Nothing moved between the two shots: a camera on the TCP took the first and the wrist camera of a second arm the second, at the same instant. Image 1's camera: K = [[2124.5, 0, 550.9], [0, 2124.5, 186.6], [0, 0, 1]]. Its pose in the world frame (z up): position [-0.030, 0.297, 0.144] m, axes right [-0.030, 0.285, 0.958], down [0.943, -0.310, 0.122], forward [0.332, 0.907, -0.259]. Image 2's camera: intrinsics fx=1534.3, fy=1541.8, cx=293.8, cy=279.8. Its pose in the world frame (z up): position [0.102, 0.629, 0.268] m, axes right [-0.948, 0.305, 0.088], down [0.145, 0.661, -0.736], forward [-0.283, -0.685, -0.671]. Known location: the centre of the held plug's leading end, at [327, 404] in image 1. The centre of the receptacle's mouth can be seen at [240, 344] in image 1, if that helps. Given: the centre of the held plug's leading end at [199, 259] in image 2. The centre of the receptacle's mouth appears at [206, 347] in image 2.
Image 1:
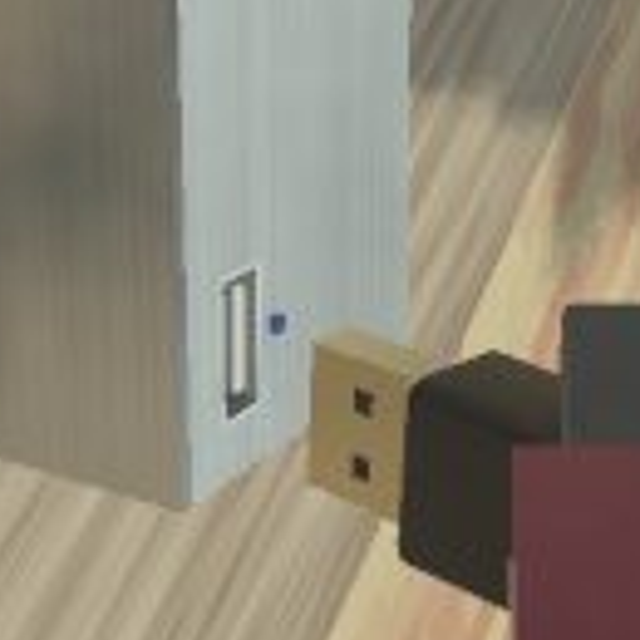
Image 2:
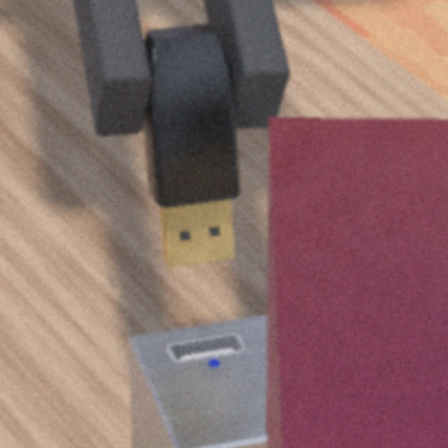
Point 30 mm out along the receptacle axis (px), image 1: [562, 425]
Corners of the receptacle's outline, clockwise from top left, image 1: [222, 284], [255, 266], [257, 400], [225, 421]
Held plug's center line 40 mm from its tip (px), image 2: [182, 36]
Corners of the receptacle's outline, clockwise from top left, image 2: [169, 345], [235, 335], [243, 349], [176, 360]
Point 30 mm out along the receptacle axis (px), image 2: [206, 199]
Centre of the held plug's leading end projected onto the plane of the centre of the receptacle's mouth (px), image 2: [199, 323]
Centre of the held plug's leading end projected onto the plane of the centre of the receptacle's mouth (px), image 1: [184, 366]
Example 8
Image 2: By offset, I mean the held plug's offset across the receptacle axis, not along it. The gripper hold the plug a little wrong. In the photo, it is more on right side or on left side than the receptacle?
Left side
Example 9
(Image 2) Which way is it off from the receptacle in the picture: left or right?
Left
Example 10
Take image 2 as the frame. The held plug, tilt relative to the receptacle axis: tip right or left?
Right
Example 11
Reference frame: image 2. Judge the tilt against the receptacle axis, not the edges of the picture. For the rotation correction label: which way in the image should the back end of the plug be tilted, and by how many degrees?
Right, 4.0°
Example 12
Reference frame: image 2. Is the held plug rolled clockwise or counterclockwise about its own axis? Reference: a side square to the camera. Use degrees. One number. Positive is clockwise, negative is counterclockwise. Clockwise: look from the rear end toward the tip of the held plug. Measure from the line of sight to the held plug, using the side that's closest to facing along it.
-10.5
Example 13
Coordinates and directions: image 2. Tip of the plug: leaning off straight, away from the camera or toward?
Toward
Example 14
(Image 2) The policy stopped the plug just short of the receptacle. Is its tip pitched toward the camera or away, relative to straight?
Its tip is pitched toward the camera.
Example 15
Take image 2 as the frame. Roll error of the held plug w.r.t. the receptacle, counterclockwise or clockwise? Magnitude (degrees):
Clockwise, 3.0°
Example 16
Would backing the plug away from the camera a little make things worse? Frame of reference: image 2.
Yes
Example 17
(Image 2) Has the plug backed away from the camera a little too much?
Yes
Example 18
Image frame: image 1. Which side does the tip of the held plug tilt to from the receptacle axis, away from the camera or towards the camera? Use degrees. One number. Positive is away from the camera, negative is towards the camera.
9.3
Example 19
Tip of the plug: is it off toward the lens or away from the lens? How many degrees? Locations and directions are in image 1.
Away from the lens, 9.3°
